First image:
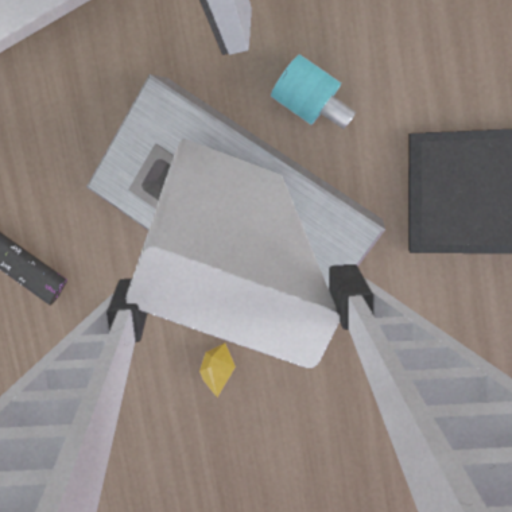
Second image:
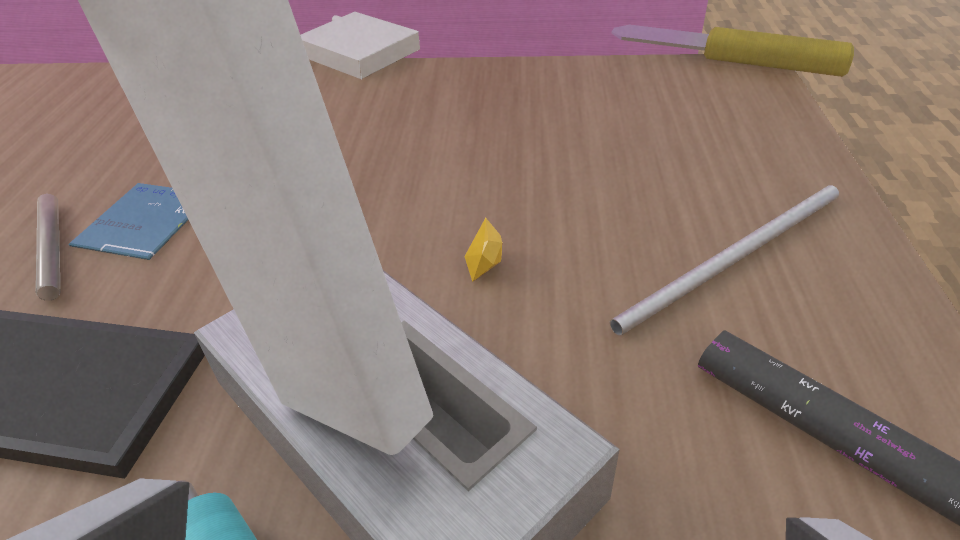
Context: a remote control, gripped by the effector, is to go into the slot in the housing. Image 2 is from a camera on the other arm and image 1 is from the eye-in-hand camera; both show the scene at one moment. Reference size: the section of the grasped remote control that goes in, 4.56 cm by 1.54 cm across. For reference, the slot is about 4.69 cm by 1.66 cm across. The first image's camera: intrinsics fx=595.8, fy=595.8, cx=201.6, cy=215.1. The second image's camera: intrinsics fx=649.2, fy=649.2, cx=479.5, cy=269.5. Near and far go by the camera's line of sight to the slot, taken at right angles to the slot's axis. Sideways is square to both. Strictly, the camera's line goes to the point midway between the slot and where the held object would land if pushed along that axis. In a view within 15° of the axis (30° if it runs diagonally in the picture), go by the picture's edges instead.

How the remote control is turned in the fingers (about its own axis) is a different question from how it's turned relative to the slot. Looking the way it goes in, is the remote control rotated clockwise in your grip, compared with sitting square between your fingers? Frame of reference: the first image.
Yes
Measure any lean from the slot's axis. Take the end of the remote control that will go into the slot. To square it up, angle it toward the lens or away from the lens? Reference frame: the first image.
Toward the lens
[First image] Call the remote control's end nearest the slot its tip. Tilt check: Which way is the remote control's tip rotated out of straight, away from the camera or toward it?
The tip is rotated 8° away from the camera.
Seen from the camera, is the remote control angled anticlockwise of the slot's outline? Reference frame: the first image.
Yes
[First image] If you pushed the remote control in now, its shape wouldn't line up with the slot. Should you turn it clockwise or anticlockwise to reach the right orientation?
Turn it clockwise.
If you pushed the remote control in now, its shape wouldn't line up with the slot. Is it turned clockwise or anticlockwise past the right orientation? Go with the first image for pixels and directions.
It's turned anticlockwise past it.
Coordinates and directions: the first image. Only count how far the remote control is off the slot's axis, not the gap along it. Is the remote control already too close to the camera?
Yes
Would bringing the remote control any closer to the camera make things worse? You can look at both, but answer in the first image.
Yes
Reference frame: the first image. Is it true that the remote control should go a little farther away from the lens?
Yes
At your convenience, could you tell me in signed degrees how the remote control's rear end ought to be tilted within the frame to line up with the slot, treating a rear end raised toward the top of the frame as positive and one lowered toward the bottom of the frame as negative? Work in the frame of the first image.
+13°
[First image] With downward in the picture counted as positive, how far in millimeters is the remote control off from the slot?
-4 mm
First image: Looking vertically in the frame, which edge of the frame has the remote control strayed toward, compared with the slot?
The top edge
